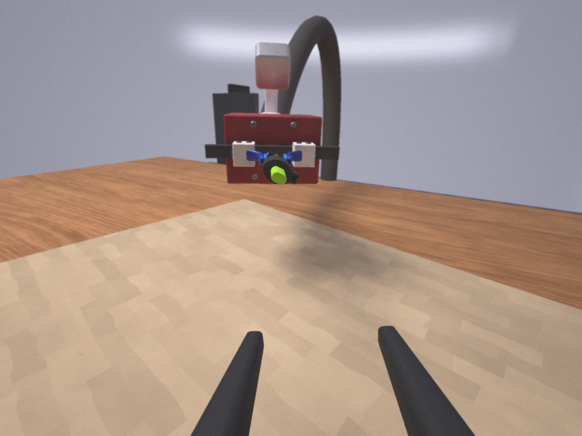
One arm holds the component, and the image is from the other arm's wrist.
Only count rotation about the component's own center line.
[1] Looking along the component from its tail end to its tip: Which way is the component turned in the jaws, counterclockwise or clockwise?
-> Counterclockwise

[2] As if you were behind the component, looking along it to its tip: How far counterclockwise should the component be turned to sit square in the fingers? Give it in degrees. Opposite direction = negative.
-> -27

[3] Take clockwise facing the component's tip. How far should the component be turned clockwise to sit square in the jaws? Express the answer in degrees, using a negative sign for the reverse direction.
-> -27
